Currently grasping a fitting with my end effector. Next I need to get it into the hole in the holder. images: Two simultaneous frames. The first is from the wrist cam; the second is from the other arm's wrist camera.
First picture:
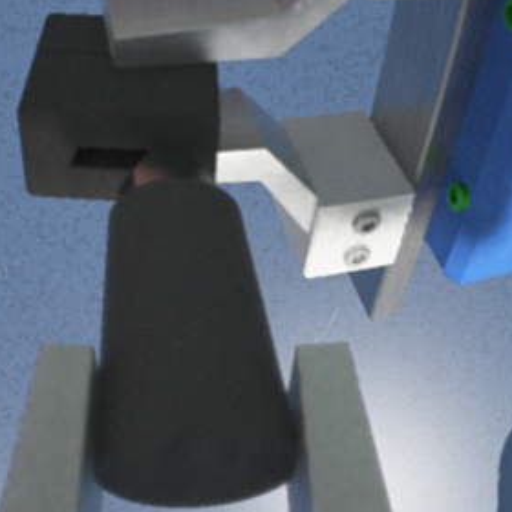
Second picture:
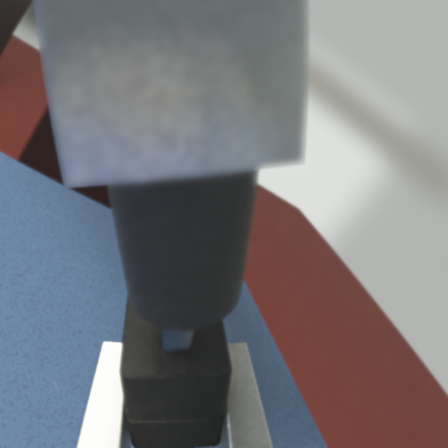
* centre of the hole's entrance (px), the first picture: [118, 159]
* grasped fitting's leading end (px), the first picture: [169, 157]
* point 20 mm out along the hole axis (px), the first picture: [105, 279]
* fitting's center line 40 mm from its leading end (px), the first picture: [197, 450]
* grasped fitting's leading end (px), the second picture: [185, 339]
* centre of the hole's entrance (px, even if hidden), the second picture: [173, 315]
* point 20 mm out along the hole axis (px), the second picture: [172, 206]
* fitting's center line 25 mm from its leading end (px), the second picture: [183, 191]
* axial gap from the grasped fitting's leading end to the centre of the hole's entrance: 1.0 mm
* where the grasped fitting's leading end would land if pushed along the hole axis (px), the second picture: [185, 344]
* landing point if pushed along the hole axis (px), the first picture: [169, 152]

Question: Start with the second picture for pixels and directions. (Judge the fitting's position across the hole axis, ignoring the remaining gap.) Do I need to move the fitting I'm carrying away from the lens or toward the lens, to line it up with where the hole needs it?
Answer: I need to move it away from the lens.

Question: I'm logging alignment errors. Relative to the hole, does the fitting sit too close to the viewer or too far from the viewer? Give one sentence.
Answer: It sits too close to the viewer.

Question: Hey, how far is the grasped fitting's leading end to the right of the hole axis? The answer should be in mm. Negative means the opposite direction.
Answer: 1.9

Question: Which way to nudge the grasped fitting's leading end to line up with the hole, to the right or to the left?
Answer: left

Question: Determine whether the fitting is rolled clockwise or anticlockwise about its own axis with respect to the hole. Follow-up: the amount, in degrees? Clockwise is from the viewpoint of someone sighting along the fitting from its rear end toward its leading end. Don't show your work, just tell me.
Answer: clockwise, 14 deg

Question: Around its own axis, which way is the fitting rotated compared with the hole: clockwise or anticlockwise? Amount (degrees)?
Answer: clockwise, 14 deg

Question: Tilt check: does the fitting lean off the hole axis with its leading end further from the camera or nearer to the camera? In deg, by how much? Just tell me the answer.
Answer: further, 5 deg

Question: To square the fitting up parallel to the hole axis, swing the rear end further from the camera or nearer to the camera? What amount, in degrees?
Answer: further, 5 deg

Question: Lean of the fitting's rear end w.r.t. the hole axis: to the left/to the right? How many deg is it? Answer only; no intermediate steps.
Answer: left, 1 deg

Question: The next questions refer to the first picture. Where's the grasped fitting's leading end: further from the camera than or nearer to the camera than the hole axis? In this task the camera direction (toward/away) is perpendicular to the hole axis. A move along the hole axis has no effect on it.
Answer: nearer
